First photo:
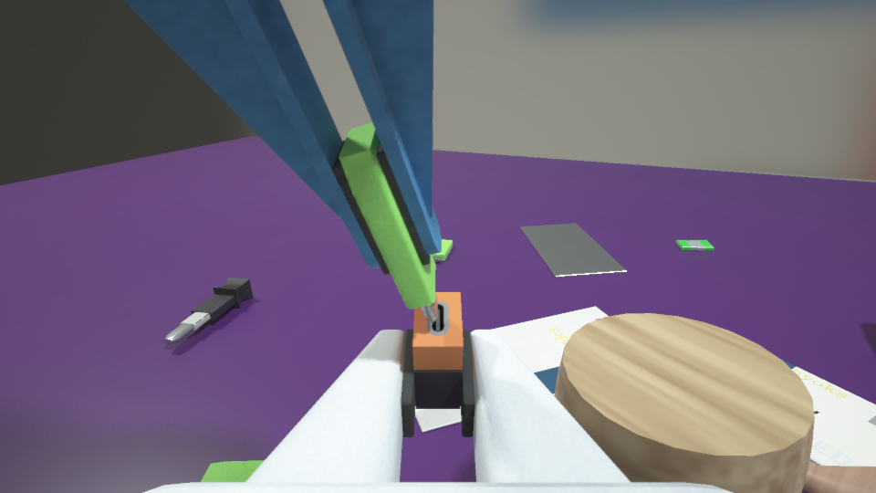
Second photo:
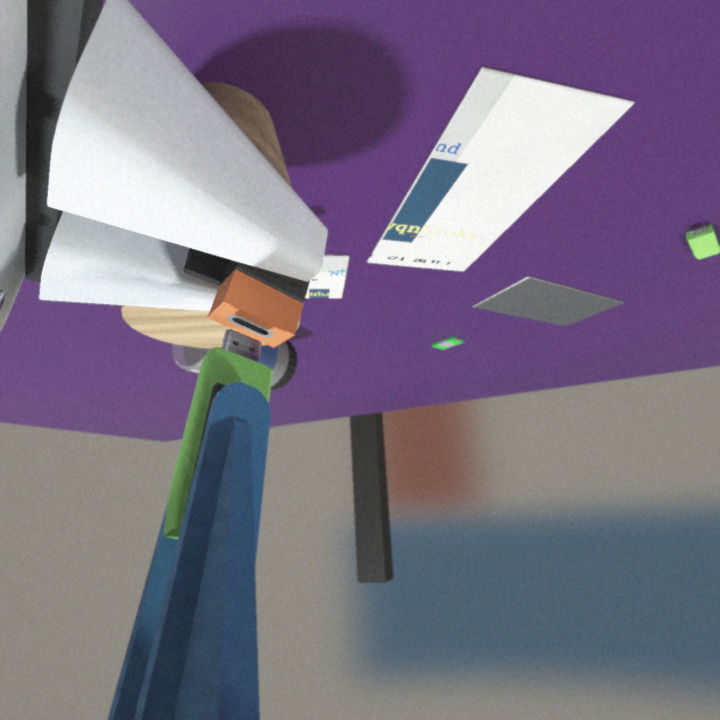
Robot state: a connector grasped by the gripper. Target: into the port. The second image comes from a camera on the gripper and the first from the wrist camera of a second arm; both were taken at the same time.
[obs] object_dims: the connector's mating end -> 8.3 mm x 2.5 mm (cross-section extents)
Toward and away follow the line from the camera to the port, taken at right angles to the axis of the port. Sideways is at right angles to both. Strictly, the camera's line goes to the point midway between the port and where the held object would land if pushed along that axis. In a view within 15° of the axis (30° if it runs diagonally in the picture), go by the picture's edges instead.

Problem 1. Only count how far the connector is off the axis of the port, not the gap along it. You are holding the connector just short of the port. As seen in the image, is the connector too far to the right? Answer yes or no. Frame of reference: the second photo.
No
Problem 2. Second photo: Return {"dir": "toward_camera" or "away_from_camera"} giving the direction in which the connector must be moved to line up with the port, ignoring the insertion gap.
{"dir": "away_from_camera"}
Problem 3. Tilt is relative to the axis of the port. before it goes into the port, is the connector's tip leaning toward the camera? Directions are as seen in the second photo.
no
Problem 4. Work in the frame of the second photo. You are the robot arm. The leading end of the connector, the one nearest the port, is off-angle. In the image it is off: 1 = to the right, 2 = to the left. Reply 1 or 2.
2
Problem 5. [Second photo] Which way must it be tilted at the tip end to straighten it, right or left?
right
